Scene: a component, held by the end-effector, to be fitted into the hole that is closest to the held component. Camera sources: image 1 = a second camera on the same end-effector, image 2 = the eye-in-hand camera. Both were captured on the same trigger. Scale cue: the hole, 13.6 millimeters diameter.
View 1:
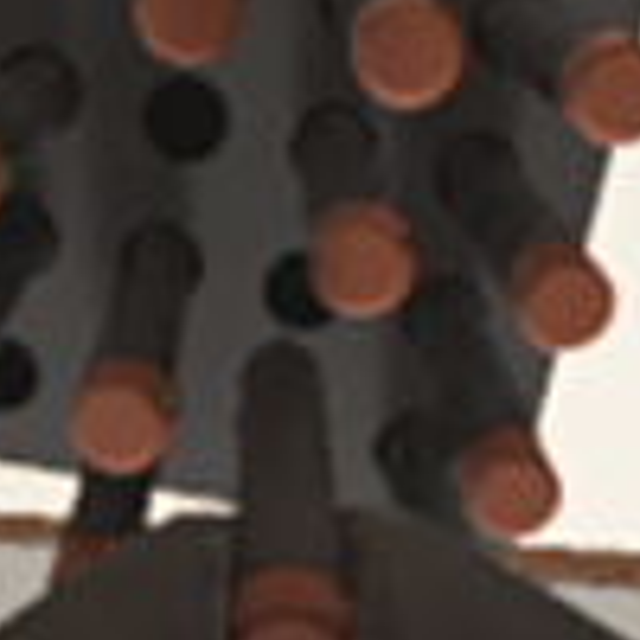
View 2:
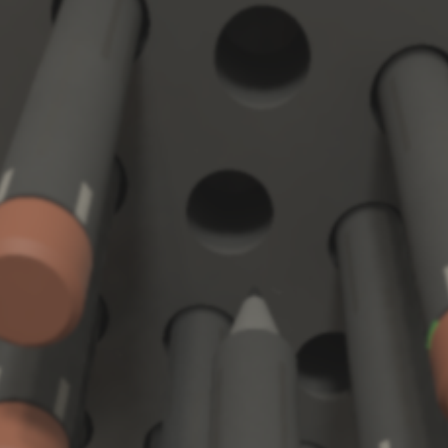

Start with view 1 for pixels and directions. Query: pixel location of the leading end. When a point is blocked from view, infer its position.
(281,337)
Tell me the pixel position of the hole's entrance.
(304,290)
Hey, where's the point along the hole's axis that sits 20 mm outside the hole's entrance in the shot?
(307,326)
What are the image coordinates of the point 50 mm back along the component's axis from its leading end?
(284,463)
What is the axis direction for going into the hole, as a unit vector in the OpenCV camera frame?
[0.01, -0.35, 0.94]
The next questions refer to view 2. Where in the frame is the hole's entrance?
(229,213)
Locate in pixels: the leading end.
(254,289)
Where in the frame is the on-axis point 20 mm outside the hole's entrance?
(227,276)
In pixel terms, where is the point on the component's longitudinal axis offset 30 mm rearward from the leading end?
(254,413)
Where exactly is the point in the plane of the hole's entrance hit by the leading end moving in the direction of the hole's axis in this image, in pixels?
(254,211)
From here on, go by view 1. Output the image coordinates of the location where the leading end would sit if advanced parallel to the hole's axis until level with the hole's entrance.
(280,293)
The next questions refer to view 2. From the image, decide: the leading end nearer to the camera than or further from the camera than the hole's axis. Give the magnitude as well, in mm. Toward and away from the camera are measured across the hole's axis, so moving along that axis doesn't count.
0 mm
